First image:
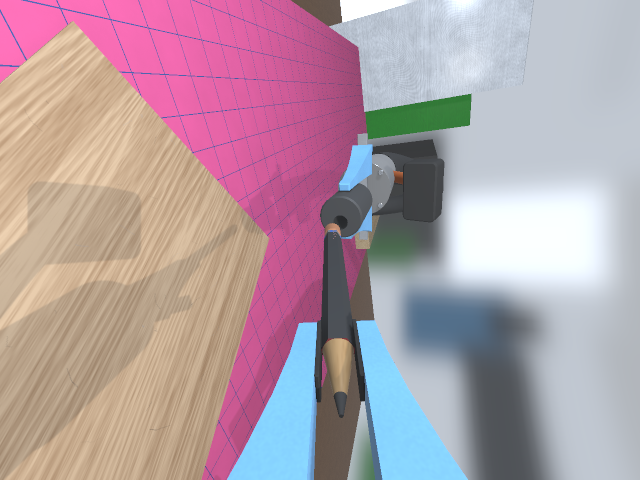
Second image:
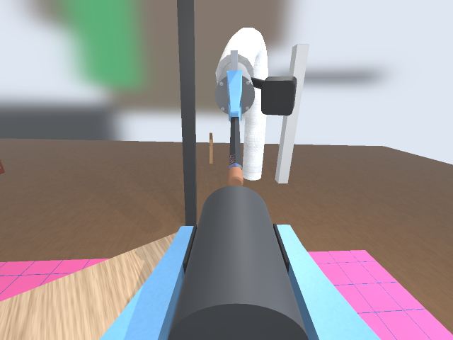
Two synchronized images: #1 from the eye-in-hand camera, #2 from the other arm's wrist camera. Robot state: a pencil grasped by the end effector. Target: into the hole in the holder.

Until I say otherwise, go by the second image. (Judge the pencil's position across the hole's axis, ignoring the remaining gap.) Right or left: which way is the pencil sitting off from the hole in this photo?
right
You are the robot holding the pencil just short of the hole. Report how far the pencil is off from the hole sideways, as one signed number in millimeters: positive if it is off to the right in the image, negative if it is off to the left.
+4.6 mm
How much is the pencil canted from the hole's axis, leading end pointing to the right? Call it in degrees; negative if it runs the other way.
-1
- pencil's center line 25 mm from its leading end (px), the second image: (235,161)
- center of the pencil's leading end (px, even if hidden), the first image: (332,230)
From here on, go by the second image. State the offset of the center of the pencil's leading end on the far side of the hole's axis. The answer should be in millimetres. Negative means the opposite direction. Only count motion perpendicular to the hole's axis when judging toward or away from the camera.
-2.4
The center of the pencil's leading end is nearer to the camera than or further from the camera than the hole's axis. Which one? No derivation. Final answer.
nearer
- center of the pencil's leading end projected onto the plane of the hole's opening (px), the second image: (236,210)
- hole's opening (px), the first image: (340,222)
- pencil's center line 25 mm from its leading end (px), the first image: (333,244)
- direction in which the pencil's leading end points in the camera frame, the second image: [-0.03, 0.60, -0.80]
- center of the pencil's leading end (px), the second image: (235,183)
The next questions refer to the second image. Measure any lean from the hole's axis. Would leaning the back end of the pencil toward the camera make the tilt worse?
Yes
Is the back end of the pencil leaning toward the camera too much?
Yes
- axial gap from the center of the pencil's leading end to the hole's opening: 30.4 mm
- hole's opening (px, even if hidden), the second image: (227,214)
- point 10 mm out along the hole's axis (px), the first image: (337,226)
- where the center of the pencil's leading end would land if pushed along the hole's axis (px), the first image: (343,216)
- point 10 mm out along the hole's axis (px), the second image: (227,203)
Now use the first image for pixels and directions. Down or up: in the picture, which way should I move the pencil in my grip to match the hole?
down
